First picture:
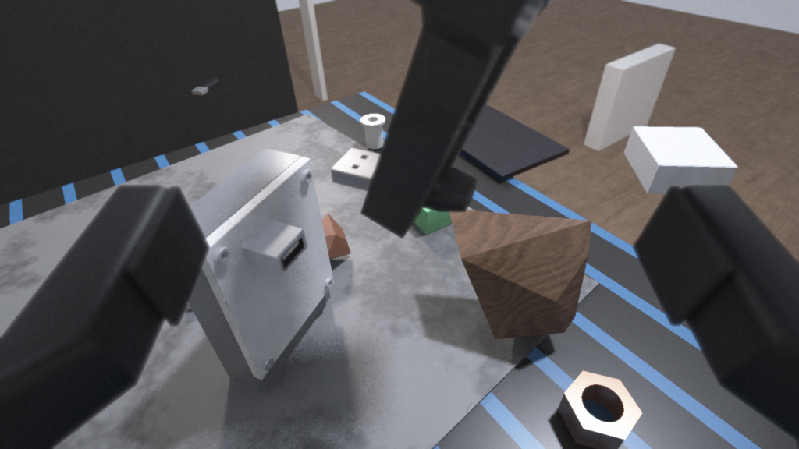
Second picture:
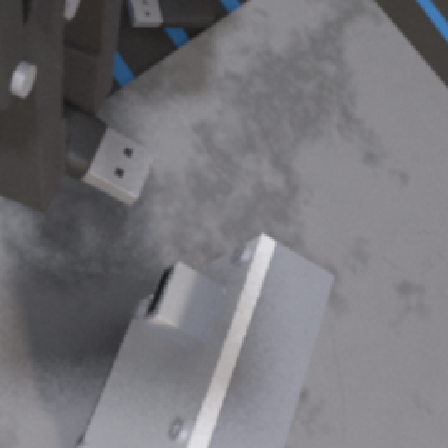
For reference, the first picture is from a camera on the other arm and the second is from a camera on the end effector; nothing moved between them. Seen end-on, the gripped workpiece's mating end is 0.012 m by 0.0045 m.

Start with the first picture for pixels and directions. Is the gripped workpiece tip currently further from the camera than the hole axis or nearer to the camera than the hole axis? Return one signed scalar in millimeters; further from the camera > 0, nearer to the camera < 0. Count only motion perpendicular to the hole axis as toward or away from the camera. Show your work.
The first picture: tip at (341, 164), hole at (293, 252)
The second picture: tip at (143, 179), hole at (159, 291)
Let g be the gap along the axis, d the offset away from the first picture's camera, and s the offset downward in the first picture
s ≈ -30.8 mm
In the first picture it looks 4.6 mm out along the axis: 0.85 g + 0.52 d + 0.06 s = 4.6
In the second picture it looks -19.0 mm across the axis (down is positive): 0.94 d - 0.34 s = -19.0
Solving: g = 26.8 mm, d = -31.4 mm
=> -31.4

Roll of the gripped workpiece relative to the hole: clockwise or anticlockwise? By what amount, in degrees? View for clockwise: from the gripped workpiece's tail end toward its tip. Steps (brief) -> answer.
Across its tip, its midline runs from (341, 157) to (342, 171)
Matched to the hole, that would run from (341, 157) to (342, 171)
So it's rolled about 0°
=> 0 degrees

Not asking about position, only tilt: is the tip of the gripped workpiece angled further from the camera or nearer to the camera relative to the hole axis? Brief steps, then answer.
If it were straight, the gripped workpiece would be seen about 61° from end-on
It's seen about 63° from end-on
Its tail end leans 63 - 61 = 2° further from the camera, so its tip points nearer to the camera
=> nearer

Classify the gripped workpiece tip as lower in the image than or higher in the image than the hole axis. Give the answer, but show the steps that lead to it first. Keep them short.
Tip at (341, 164), hole at (293, 252)
Gap along the axis ≈ 26.8 mm
Pushed straight in, it lands at (263, 147)
Its miss has a component of 92.9 px toward the top of the picture
Scale that way ≈ 3.01 px/mm
Offset = 92.9 / 3.01 = 30.9 mm
=> higher
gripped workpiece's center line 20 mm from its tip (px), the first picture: (408, 180)
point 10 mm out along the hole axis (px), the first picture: (316, 259)
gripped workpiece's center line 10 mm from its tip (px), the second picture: (102, 156)
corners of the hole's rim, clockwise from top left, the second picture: (162, 273), (171, 268), (155, 309), (146, 314)
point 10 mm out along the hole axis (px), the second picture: (126, 272)
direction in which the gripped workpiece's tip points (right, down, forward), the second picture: [0.88, 0.46, 0.12]
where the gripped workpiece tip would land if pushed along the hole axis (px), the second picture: (248, 241)
